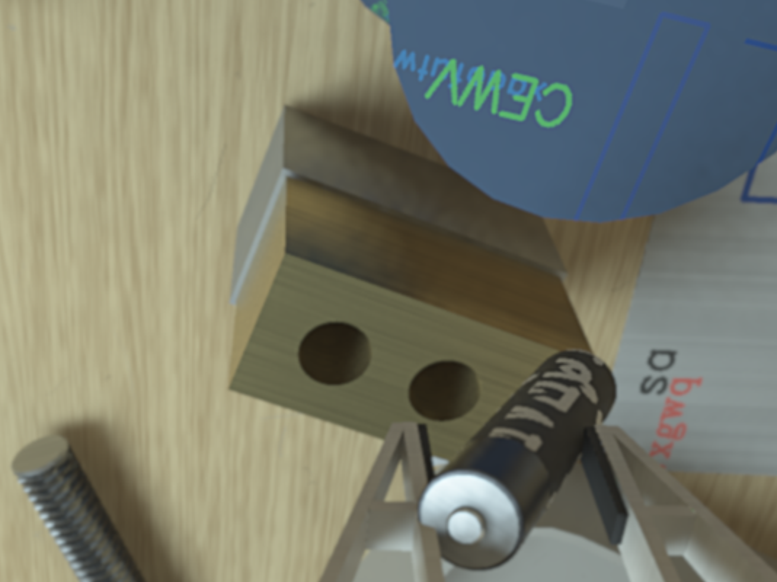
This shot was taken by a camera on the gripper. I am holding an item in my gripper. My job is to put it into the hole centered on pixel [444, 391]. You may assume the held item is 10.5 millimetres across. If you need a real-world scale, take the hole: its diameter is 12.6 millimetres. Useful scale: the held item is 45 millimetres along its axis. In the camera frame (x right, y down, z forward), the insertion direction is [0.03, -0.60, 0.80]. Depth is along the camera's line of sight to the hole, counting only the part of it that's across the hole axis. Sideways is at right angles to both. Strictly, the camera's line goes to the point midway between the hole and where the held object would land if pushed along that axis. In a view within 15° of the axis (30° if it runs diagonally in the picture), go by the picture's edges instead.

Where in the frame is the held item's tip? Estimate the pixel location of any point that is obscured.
(575, 388)
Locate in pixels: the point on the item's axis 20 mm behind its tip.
(534, 439)
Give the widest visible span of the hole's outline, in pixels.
74 px
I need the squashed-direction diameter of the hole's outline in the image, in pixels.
61 px
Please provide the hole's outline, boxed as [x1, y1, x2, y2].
[407, 359, 481, 421]
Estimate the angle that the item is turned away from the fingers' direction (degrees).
29.1°
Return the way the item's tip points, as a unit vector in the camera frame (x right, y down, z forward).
[0.47, -0.35, 0.81]
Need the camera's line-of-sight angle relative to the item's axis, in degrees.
20.8°
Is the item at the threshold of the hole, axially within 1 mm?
No
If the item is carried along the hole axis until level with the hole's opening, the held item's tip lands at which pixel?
(520, 247)
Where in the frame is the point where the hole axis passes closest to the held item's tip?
(477, 549)
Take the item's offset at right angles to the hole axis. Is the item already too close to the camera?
Yes
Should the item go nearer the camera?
No
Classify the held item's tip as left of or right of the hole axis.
Right
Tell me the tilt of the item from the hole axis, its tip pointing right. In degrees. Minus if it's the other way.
20.0
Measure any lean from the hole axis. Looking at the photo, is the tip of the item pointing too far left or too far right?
It's pointing too far right.
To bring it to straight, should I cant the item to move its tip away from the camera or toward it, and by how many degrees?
Tip toward the camera, 21.6°
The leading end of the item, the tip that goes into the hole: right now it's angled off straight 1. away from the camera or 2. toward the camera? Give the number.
1
